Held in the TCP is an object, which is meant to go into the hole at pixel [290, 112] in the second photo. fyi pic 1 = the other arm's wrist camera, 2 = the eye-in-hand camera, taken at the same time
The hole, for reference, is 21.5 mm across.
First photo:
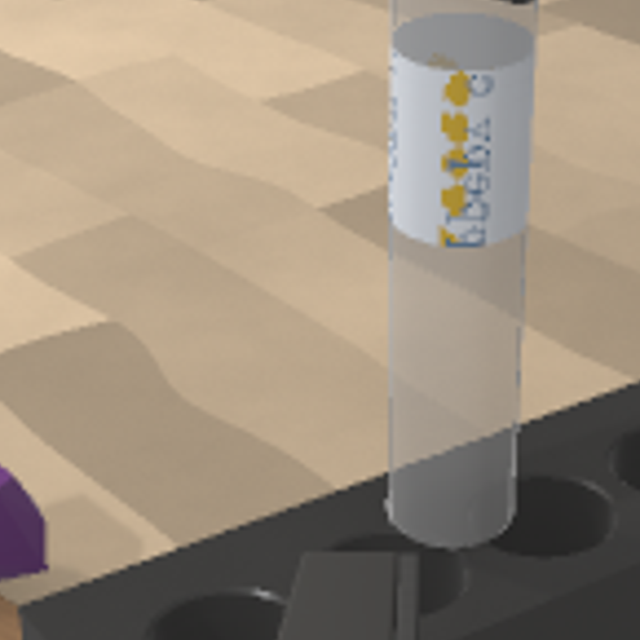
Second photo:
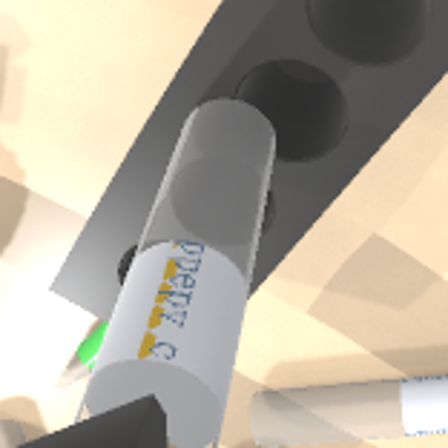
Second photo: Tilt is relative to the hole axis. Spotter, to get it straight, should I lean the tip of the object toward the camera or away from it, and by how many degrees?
Away from the camera, 2°
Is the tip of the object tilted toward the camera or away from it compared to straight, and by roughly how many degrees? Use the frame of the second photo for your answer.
Toward the camera, 2°
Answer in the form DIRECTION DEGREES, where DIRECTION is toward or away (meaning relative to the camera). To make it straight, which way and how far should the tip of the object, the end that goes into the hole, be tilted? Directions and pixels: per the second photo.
away 2
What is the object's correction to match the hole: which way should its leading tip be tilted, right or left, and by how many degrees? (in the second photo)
Right, 4 degrees
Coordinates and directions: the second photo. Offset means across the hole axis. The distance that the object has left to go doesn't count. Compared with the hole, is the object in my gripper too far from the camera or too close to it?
It's too far from the camera.
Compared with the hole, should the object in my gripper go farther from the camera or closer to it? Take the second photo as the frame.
It should go closer to the camera.
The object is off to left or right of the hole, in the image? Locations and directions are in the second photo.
Left
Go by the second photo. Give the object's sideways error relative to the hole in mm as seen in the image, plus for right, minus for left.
-9.2 mm
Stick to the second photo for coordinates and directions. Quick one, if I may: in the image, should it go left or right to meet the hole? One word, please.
right
